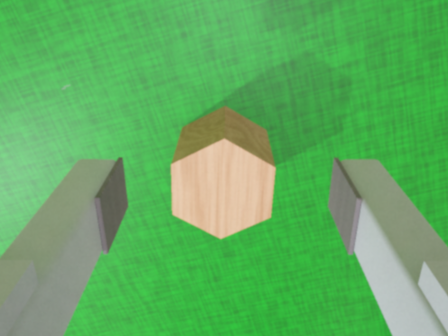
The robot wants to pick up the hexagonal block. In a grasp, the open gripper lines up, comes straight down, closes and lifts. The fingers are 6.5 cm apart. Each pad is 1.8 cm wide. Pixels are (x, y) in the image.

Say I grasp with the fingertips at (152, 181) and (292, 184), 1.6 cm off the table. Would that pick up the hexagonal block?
Yes.
